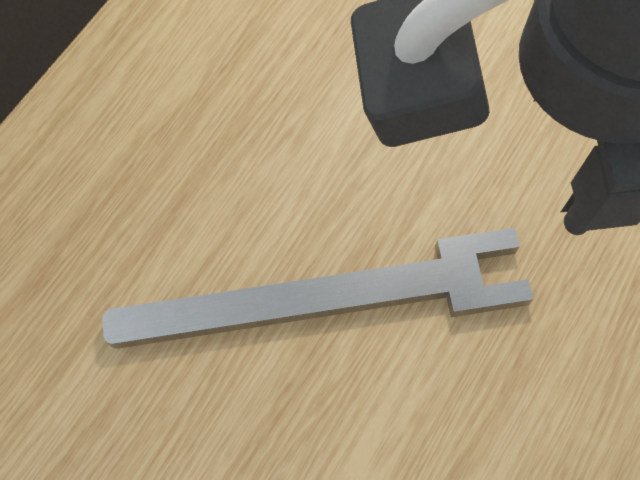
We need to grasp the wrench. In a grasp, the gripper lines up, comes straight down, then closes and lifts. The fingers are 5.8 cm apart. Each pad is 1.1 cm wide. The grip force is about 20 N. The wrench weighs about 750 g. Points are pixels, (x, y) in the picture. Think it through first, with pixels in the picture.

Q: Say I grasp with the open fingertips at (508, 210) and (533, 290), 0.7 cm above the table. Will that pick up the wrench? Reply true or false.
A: Way in: a finger hits the wrench at (527, 289).
Answer: false
